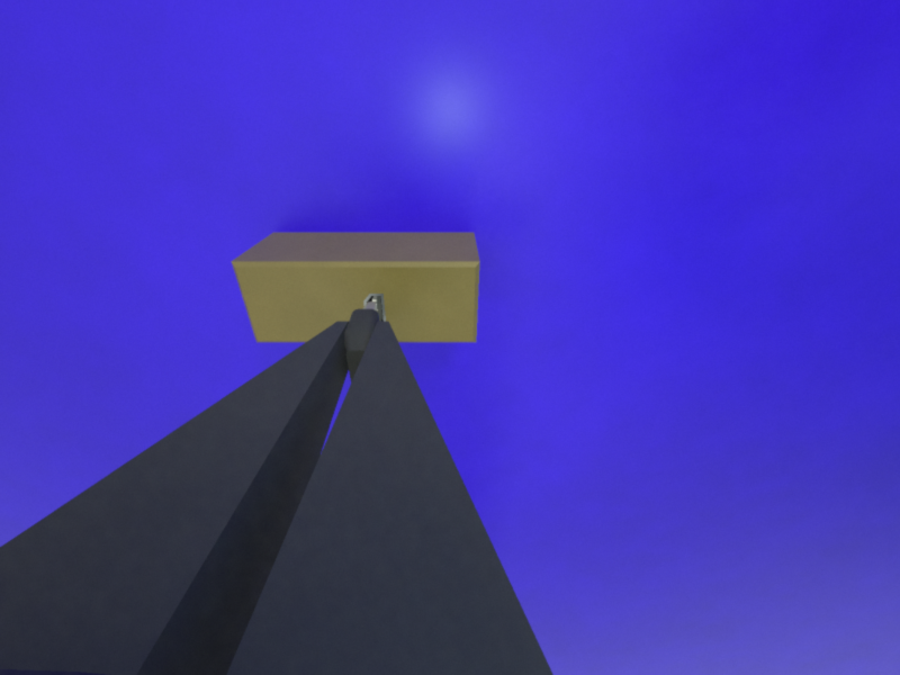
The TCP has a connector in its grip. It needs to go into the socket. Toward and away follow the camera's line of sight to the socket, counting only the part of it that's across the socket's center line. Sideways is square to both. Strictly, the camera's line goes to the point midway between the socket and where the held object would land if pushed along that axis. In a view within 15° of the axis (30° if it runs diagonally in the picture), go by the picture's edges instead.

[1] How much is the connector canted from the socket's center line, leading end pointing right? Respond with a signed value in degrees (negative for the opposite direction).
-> -3
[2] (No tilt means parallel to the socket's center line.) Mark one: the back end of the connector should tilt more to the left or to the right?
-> left
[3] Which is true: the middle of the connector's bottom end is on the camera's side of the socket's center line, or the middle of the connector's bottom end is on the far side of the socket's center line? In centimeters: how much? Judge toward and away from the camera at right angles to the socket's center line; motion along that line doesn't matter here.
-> Camera's side, 0.16 cm
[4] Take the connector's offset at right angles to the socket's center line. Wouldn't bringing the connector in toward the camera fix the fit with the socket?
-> No
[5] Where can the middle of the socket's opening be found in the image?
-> (375, 314)
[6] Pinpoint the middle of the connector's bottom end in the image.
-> (371, 319)
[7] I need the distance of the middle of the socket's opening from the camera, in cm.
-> 13.8 cm
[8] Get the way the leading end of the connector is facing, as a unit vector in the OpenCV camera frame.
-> [-0.04, -0.53, 0.85]
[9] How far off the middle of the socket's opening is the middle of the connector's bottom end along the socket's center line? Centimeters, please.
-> 0.70 cm
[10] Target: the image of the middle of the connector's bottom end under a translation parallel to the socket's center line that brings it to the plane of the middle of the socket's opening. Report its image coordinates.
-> (375, 310)
